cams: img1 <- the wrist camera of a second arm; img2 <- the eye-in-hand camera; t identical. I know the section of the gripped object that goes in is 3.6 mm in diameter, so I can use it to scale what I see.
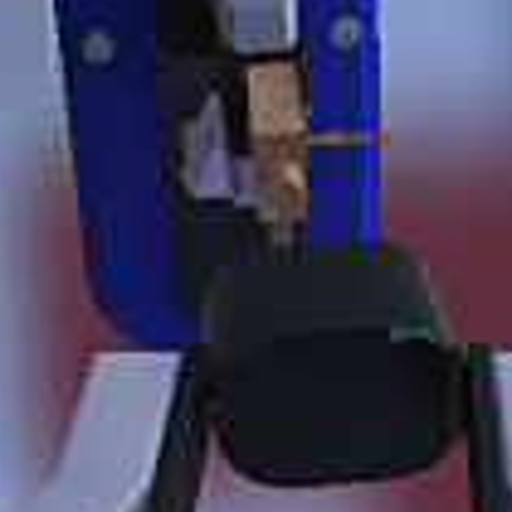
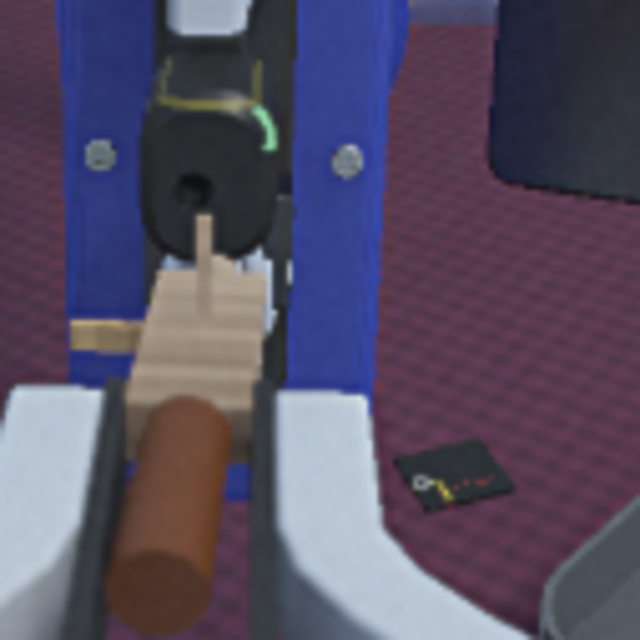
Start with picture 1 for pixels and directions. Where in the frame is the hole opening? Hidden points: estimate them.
[309, 321]
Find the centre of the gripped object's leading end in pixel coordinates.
[285, 197]
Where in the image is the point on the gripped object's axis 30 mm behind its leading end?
[269, 95]
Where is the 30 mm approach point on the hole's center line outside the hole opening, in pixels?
[276, 178]
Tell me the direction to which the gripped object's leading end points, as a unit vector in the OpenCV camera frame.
[0.12, 0.47, -0.87]
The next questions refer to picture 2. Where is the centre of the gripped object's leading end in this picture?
[217, 272]
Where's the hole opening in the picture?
[194, 192]
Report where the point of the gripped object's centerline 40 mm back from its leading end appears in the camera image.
[173, 507]
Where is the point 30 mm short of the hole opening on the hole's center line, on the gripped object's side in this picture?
[176, 329]
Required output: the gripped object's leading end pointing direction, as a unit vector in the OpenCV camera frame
[0.05, -0.45, 0.89]
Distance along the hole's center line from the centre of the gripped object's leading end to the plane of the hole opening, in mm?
19 mm
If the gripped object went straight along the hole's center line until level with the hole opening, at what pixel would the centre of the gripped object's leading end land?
[224, 193]
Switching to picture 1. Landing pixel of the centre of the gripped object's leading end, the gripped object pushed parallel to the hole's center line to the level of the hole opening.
[307, 290]
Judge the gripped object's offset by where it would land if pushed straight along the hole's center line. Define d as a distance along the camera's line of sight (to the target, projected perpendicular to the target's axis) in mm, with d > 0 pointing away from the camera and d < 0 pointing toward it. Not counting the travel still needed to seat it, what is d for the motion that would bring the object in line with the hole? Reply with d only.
3
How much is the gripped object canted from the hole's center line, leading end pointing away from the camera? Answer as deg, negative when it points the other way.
-2
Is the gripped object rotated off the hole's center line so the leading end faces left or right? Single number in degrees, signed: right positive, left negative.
-2
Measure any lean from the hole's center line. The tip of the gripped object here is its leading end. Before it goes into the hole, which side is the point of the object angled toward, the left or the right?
It's angled toward the left.
